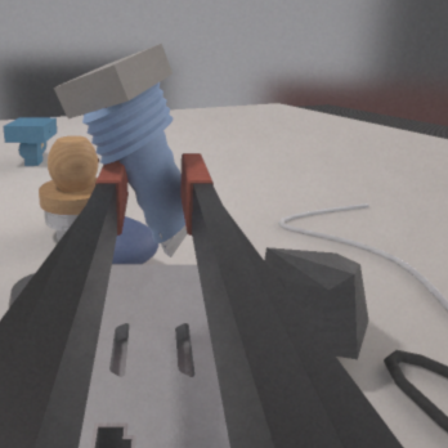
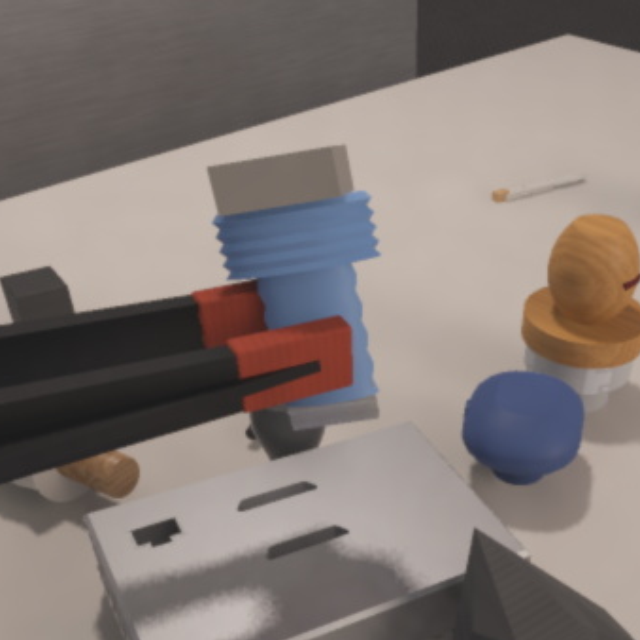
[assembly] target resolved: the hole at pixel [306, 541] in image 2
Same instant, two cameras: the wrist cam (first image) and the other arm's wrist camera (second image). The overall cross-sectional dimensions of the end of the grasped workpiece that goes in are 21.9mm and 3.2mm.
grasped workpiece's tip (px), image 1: [181, 237]
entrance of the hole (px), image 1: [184, 347]
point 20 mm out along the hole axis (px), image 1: [185, 295]
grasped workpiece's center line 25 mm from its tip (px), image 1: [153, 171]
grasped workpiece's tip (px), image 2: [337, 422]
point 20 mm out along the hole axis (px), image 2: [301, 482]
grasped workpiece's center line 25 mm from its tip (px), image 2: [315, 320]
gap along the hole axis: 34 mm
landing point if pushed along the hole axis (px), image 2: [342, 526]
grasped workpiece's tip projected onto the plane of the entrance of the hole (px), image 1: [179, 324]
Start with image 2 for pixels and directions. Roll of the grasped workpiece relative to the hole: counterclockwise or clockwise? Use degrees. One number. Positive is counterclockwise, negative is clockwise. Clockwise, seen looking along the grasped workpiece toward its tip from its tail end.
-30
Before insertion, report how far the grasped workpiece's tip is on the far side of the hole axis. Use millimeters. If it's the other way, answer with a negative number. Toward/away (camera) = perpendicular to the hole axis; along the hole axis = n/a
5
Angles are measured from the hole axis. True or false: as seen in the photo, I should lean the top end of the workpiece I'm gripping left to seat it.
False
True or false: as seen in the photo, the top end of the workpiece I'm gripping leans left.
True
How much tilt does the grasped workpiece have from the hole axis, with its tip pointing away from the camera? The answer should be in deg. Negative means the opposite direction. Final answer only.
-20
